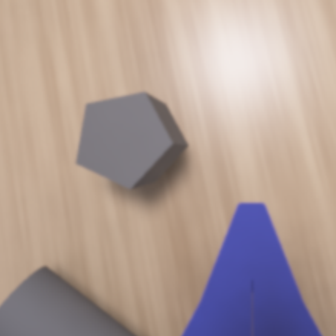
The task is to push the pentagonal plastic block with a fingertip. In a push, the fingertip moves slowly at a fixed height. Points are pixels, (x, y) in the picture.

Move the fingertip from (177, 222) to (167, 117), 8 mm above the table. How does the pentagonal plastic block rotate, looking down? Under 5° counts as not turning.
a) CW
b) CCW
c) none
b
